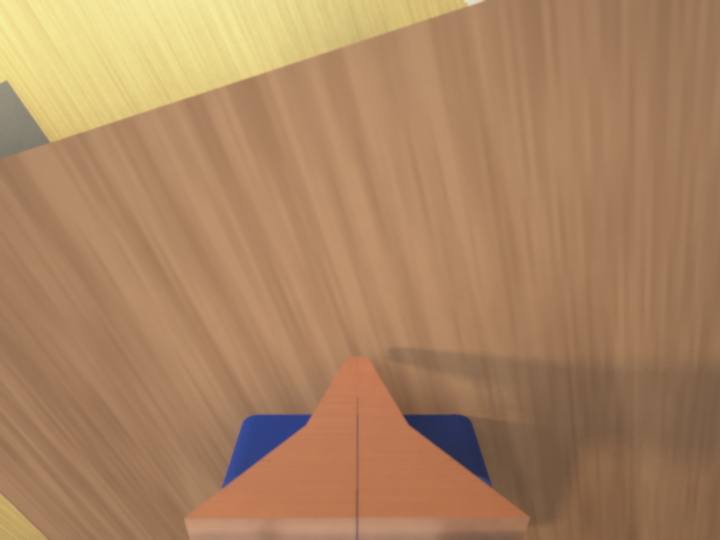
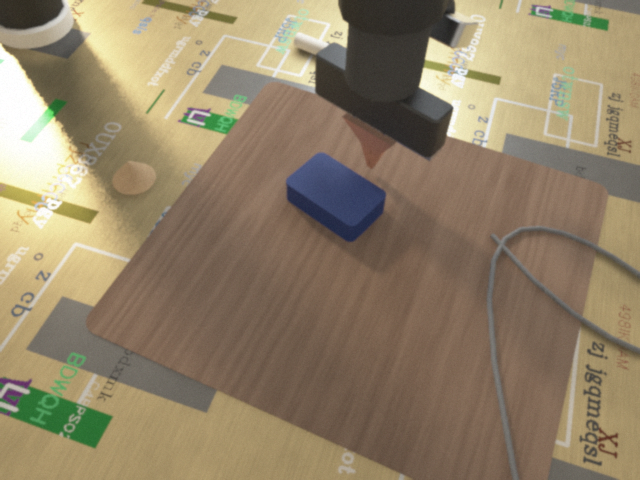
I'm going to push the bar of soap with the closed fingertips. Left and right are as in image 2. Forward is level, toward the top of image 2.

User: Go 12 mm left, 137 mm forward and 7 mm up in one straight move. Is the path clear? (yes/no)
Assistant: yes
